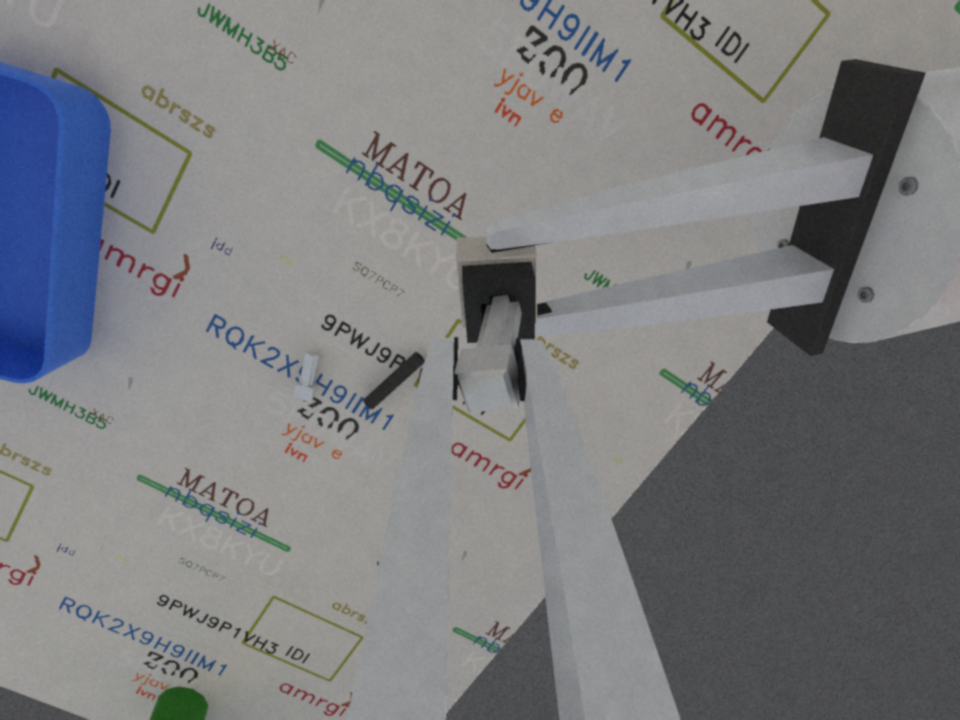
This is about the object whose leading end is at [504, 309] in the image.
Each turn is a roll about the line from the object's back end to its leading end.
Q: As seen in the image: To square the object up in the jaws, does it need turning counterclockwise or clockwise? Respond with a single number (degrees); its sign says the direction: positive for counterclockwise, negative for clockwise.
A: -17
